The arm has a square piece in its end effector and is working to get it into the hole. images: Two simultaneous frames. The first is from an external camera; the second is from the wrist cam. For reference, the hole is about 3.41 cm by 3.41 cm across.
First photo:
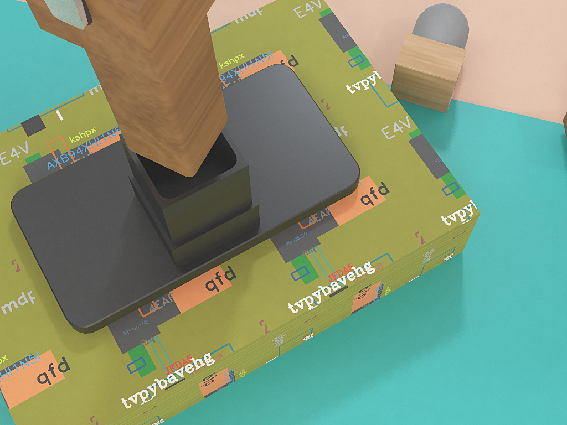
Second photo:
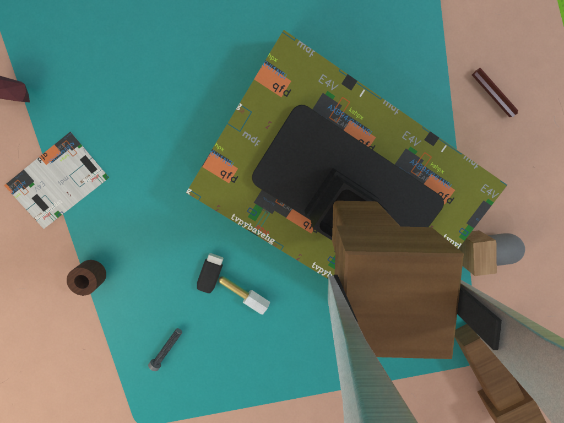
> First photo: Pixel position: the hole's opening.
[183, 149]

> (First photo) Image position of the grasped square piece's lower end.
[178, 133]

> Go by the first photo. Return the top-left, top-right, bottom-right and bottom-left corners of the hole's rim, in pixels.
[125, 136], [200, 99], [241, 163], [164, 203]

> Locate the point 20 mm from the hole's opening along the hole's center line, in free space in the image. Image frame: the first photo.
[177, 125]

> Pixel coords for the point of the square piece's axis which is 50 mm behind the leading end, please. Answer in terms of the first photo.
[156, 65]

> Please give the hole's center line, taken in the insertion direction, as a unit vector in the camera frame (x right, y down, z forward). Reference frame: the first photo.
[0.01, 0.41, 0.91]

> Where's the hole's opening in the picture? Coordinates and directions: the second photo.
[351, 220]

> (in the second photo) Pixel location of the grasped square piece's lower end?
[355, 222]

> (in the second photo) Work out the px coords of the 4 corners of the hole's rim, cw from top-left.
[344, 186], [385, 213], [357, 252], [316, 227]

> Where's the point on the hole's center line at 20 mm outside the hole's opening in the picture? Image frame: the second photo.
[356, 228]

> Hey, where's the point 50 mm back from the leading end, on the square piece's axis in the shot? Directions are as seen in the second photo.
[367, 246]

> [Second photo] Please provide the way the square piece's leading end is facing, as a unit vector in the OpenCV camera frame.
[0.03, -0.22, 0.98]

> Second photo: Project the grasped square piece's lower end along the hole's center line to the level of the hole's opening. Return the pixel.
[352, 218]

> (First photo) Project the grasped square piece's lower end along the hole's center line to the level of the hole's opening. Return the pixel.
[181, 146]

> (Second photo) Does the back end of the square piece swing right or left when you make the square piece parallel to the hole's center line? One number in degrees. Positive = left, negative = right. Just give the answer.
-2

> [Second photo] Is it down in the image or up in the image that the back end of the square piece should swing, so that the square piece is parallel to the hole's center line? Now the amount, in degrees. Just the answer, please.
Down, 1 degree

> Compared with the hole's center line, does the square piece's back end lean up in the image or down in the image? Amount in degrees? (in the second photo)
Up, 1 degree

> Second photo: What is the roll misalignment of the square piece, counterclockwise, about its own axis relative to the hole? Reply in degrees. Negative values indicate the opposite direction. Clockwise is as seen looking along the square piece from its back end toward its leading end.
32

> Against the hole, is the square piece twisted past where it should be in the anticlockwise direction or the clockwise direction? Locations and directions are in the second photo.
anticlockwise

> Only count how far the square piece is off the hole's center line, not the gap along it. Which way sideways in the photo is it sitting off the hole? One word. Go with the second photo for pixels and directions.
right

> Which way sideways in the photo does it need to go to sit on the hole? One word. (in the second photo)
left
